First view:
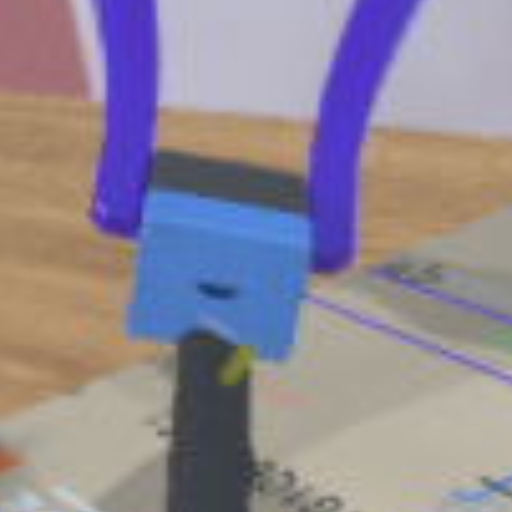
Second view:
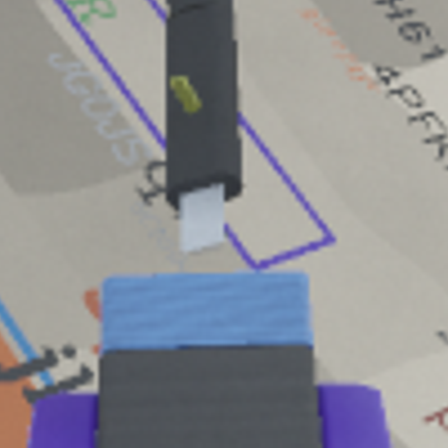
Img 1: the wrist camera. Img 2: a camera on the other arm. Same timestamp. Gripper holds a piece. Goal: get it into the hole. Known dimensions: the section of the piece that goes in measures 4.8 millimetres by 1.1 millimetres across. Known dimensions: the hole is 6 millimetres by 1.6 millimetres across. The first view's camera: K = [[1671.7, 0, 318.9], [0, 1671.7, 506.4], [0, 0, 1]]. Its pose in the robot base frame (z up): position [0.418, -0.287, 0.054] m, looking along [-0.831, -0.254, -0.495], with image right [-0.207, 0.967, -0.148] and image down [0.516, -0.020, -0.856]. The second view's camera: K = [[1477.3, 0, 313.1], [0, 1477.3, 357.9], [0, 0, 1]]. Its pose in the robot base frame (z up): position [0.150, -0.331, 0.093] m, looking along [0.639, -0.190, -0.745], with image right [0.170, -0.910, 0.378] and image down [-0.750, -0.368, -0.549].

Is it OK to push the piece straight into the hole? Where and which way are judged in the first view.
No. Turn the piece 21° counterclockwise, as seen from its back end. Then guide it straight in.
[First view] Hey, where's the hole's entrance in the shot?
[217, 292]
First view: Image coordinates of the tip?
[216, 324]
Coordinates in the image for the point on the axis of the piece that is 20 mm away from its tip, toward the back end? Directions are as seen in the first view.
[212, 406]
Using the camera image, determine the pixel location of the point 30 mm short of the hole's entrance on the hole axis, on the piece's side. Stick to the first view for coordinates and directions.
[213, 411]
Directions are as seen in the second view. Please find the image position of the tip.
[205, 249]
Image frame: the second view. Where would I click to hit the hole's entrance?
[207, 319]
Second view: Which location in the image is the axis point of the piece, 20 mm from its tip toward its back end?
[202, 112]
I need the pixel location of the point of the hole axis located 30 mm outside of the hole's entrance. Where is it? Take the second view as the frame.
[201, 108]
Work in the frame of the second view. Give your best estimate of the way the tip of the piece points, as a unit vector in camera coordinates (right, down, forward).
[0.06, 0.81, -0.59]
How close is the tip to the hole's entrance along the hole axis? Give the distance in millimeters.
9.2 mm
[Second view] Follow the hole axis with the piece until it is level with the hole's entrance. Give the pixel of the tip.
[207, 319]
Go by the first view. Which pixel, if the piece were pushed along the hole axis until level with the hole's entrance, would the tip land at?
[217, 291]
